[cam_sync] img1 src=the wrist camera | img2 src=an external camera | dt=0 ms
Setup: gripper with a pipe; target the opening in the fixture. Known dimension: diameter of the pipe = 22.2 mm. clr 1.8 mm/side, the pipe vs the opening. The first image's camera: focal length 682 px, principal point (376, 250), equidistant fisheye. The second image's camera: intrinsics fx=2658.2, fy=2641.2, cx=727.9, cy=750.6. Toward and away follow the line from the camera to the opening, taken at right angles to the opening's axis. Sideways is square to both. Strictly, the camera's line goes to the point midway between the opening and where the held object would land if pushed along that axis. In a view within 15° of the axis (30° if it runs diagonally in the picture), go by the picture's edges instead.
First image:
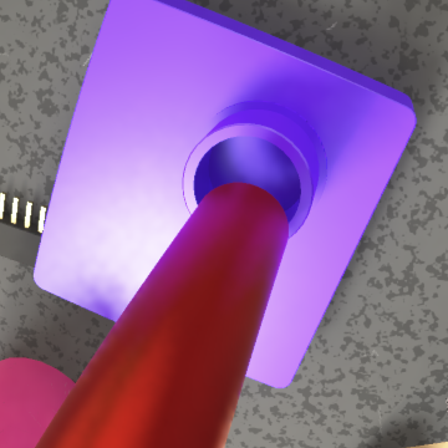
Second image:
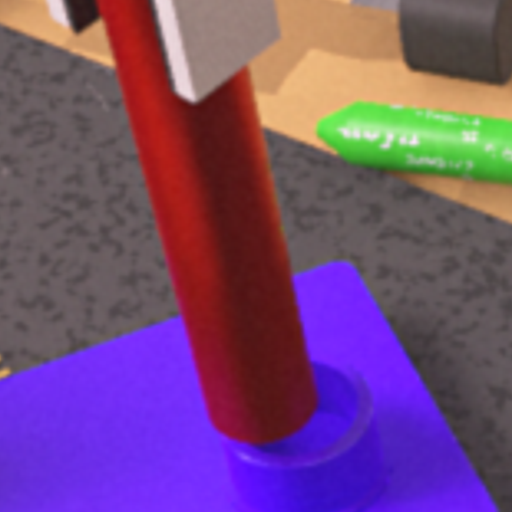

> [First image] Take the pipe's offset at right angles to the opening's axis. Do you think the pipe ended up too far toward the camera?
No
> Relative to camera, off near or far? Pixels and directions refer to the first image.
Far
